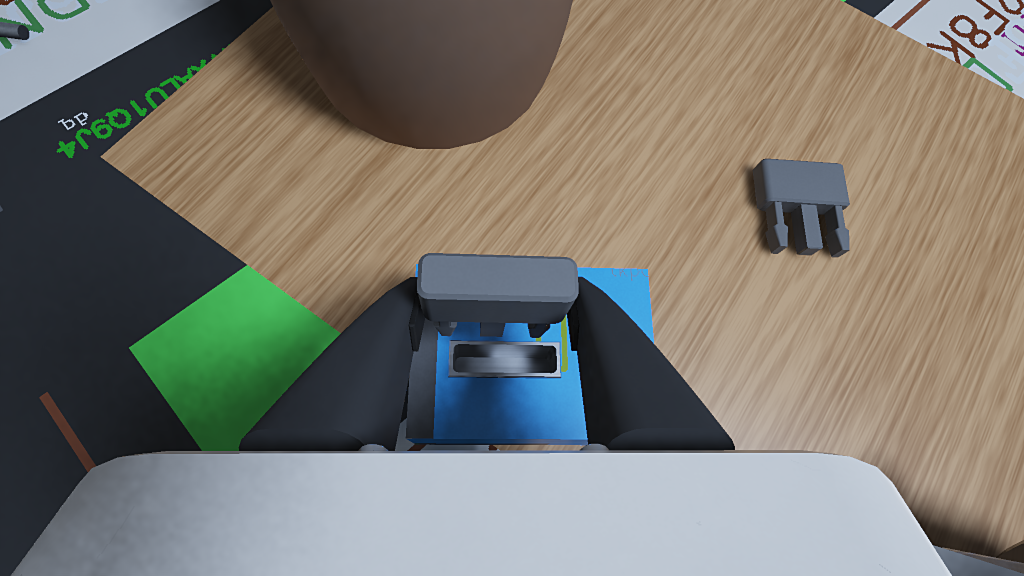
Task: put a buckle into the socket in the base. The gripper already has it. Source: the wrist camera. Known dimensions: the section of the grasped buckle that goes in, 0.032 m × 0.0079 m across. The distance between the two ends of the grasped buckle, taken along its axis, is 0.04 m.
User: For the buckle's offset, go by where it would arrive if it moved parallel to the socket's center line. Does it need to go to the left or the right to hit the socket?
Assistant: right

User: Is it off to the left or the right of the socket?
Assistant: left

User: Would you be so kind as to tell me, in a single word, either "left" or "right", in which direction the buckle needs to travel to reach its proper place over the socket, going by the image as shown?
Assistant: right

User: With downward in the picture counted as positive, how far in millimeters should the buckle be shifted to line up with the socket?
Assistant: +6.2 mm

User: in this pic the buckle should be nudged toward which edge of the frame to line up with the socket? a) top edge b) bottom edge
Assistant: b

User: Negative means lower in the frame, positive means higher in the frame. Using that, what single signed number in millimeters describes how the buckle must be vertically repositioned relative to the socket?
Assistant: -6.2 mm
